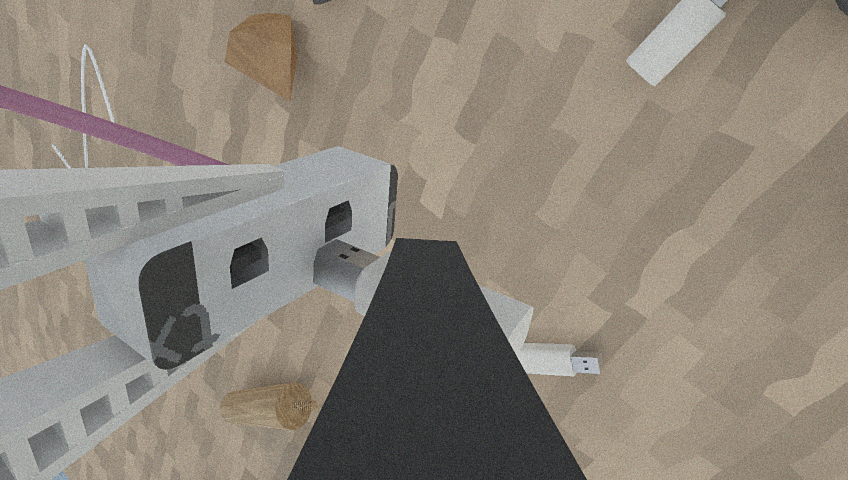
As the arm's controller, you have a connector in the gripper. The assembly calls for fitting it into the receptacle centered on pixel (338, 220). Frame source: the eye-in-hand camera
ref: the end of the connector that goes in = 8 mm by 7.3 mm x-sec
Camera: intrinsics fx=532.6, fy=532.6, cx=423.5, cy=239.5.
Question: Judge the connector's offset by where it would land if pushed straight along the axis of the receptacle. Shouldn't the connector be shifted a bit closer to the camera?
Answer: No

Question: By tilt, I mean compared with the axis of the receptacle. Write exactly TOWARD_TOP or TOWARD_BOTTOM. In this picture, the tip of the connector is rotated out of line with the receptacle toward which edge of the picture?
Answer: TOWARD_BOTTOM

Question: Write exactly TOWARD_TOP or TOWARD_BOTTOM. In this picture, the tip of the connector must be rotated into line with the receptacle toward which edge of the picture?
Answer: TOWARD_TOP

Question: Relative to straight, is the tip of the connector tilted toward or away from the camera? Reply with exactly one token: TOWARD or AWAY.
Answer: TOWARD

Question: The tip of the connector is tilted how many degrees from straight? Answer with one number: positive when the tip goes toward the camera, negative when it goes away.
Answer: +4°

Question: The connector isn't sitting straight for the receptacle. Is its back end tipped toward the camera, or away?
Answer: Away

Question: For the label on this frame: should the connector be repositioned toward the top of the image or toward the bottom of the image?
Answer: Top

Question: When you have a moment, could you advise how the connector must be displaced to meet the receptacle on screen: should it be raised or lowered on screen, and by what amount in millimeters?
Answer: Raised, 8 mm

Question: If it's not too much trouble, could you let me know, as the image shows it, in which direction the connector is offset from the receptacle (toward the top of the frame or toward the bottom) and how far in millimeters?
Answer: Toward the bottom of the frame, 8 mm
